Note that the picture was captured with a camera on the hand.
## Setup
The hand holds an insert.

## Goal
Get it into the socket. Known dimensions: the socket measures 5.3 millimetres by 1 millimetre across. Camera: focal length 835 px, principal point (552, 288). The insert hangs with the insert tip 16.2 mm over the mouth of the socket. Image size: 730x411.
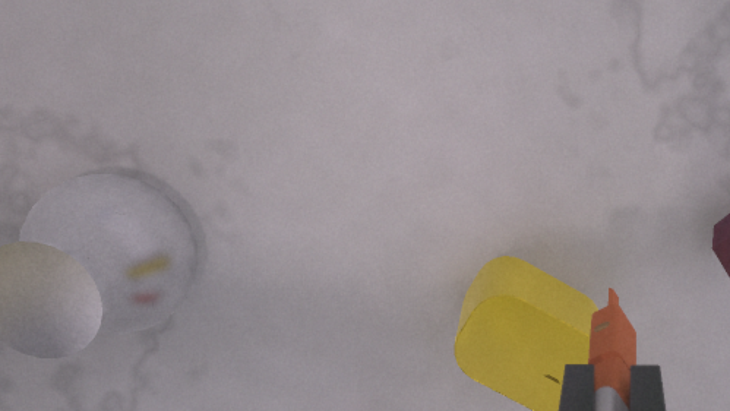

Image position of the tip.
(614, 294)
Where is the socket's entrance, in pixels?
(552, 378)
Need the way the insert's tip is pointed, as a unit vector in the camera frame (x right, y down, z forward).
[0.08, -0.49, 0.87]
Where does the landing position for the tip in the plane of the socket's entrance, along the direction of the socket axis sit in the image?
(608, 272)
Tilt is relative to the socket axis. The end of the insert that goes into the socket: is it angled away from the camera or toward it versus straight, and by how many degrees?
Toward the camera, 9°
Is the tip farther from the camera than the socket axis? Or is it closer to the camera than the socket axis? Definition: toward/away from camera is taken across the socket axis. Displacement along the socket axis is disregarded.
closer
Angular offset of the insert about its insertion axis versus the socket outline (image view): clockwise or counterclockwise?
clockwise
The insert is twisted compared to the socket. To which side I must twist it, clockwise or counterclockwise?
Counterclockwise
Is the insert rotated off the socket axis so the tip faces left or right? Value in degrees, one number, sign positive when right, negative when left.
8
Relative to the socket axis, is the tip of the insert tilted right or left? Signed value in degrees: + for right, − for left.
8
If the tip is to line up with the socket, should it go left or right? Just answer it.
left
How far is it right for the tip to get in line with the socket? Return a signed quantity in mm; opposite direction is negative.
-18
